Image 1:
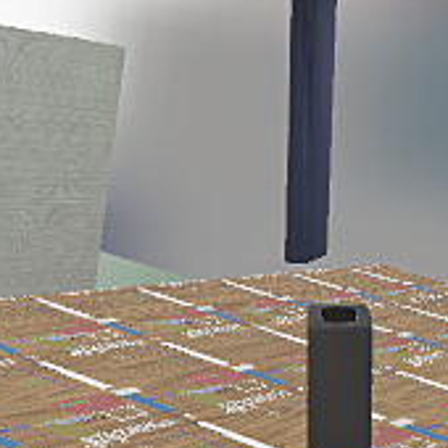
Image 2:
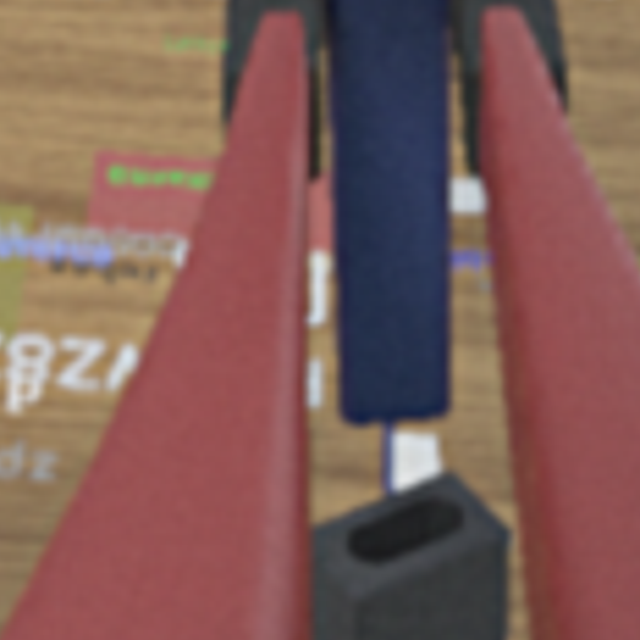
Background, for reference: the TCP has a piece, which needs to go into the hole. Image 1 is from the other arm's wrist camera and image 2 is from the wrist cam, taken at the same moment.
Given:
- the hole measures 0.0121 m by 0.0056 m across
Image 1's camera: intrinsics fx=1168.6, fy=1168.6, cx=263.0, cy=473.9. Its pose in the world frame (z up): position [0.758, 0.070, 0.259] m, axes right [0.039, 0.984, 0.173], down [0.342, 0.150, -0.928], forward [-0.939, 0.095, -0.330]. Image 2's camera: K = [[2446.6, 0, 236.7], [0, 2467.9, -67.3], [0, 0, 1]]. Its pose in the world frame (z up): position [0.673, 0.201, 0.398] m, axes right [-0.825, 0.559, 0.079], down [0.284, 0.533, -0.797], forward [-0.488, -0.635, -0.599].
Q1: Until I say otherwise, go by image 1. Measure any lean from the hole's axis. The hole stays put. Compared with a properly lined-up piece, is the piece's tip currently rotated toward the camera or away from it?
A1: The tip is rotated 2° away from the camera.

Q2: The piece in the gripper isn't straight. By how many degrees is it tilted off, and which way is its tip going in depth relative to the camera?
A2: 2°, tip away from the camera

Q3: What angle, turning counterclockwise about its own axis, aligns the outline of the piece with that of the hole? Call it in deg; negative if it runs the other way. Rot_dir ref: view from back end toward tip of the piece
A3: 26

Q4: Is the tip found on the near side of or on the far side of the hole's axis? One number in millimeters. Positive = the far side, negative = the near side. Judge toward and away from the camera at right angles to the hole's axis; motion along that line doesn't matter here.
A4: 2.4

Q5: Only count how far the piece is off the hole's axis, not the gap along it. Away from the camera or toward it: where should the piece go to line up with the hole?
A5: Toward it

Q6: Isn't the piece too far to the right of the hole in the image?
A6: No

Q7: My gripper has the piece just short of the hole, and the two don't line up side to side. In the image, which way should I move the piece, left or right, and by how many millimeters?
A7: Right, 5.5 mm
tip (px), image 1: [306, 257]
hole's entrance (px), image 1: [339, 314]
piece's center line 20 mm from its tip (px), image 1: [310, 132]
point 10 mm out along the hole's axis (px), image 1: [339, 254]
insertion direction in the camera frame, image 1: [0.01, 0.94, 0.35]
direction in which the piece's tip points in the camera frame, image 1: [-0.02, 0.92, 0.38]
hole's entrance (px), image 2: [405, 529]
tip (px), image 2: [395, 408]
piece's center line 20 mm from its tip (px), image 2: [391, 234]
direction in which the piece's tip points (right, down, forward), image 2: [0.05, 0.86, 0.51]
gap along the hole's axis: 9.1 mm
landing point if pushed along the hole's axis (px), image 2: [395, 485]
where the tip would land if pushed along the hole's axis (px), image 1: [306, 311]
